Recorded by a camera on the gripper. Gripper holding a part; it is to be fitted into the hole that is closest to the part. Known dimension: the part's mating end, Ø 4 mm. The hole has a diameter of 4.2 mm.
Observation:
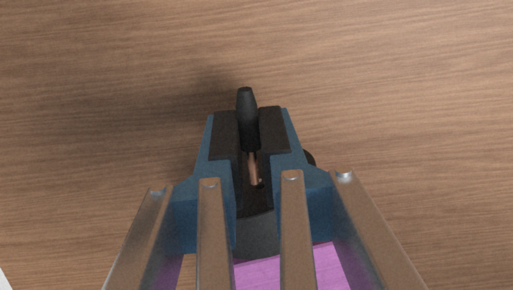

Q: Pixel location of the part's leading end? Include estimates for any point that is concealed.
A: [254, 183]

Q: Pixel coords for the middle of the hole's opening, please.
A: [260, 186]

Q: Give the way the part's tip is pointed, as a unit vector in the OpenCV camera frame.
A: [0.09, 0.88, 0.47]

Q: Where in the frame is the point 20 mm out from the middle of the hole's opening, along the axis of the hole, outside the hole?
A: [246, 148]

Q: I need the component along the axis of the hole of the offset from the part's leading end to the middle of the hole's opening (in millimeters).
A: 3.1 mm

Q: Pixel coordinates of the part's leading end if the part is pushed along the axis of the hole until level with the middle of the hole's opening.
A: [256, 189]

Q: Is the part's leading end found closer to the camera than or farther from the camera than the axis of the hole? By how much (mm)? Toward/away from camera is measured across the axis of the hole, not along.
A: closer, 1.1 mm

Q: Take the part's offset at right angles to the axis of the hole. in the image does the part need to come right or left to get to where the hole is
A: right

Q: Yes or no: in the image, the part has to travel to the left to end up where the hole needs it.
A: No

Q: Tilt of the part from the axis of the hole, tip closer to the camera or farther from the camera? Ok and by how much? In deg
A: farther, 3°

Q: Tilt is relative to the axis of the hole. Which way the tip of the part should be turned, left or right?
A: It should be turned to the right.

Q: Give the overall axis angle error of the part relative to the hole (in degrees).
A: 12°
